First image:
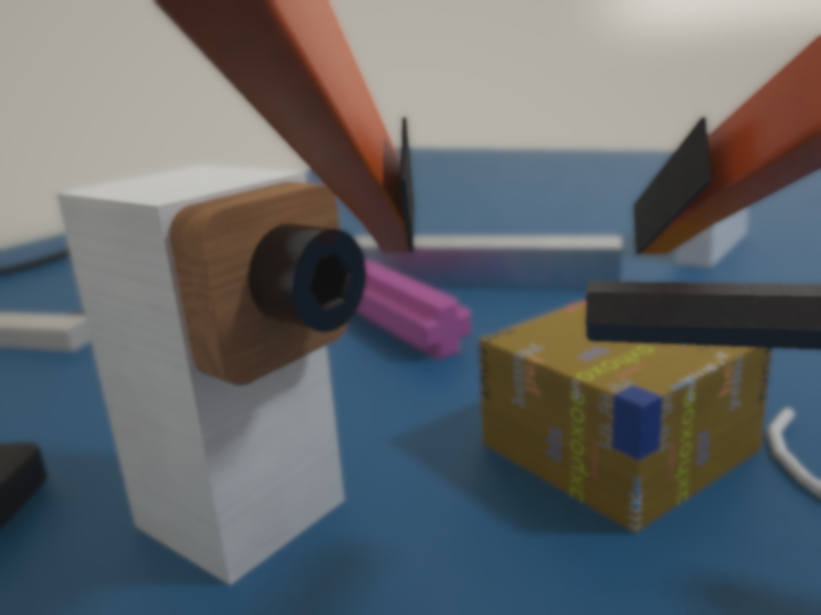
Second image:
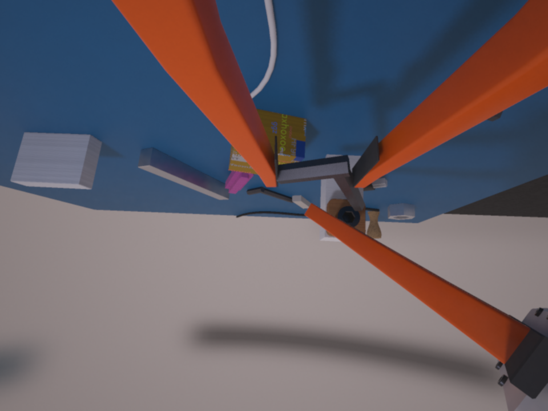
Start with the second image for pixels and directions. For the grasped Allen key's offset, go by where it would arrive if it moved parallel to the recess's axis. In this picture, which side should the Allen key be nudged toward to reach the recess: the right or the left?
It should be nudged toward the right.

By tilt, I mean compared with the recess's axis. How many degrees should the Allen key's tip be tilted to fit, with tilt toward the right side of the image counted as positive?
-21.7°

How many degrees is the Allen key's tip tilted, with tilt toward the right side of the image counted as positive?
21.7°
